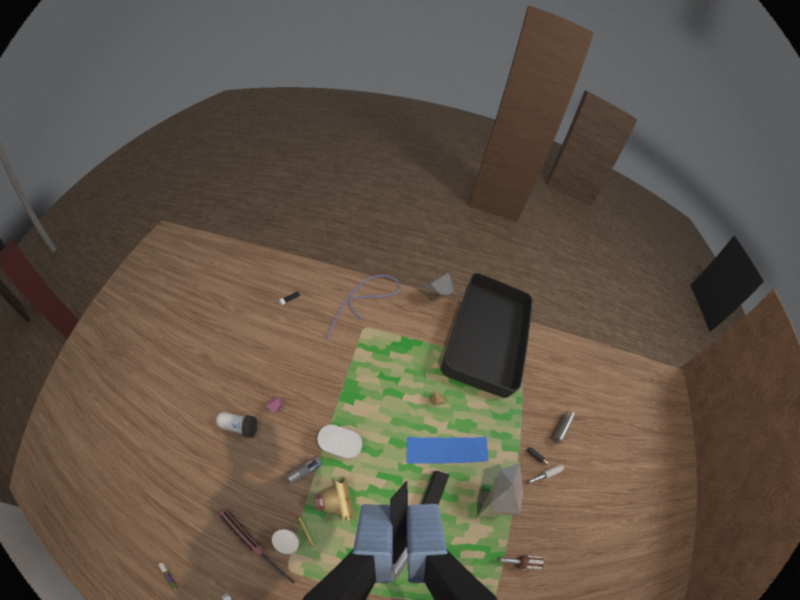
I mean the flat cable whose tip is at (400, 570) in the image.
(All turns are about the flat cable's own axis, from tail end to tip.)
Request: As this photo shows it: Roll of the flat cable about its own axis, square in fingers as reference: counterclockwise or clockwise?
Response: Clockwise
